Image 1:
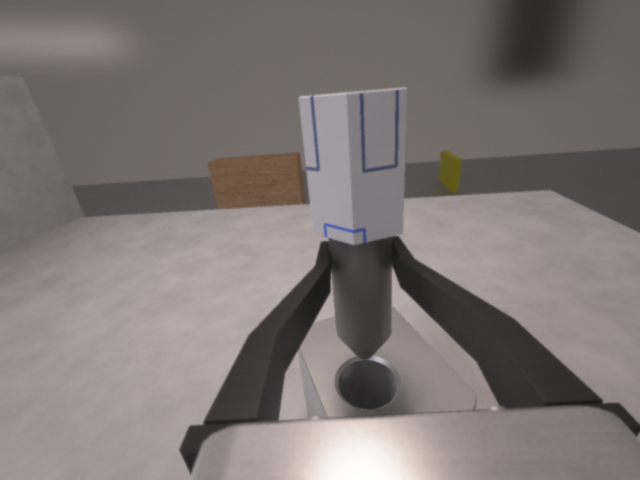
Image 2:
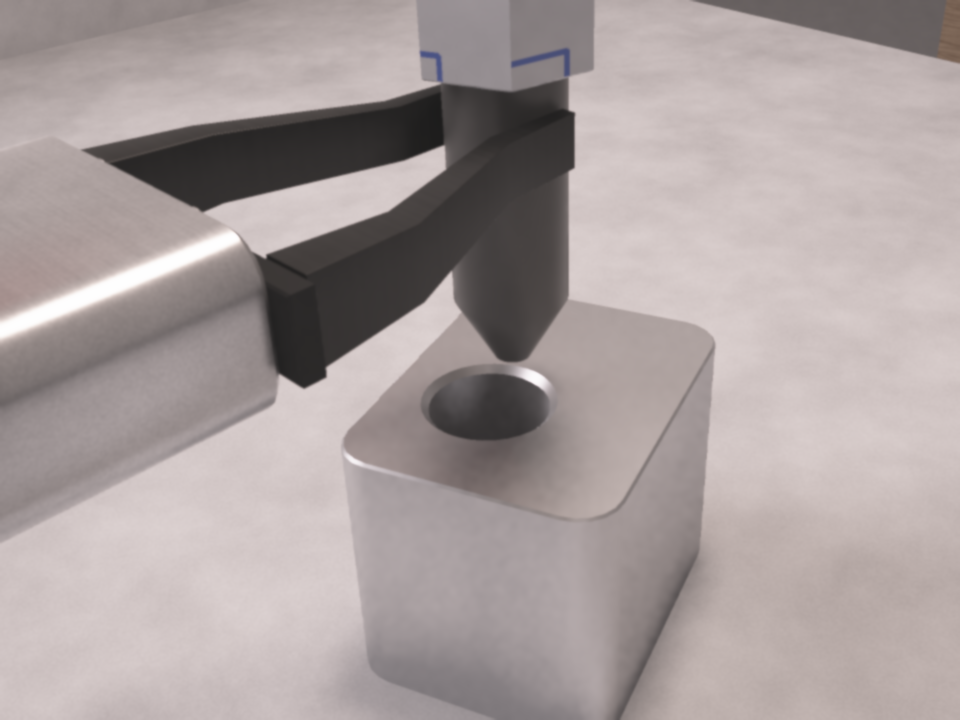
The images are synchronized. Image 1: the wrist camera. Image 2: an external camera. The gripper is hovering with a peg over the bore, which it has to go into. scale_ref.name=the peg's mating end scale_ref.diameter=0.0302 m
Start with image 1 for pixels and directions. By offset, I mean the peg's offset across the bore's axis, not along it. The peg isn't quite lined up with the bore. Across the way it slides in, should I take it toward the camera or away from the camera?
toward

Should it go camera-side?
Yes.

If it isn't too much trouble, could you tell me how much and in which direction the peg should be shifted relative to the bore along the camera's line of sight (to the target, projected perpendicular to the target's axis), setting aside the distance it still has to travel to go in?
10 mm toward the camera

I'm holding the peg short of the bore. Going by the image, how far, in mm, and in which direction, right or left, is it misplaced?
1 mm, left

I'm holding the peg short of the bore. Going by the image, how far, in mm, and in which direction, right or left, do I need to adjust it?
1 mm, right
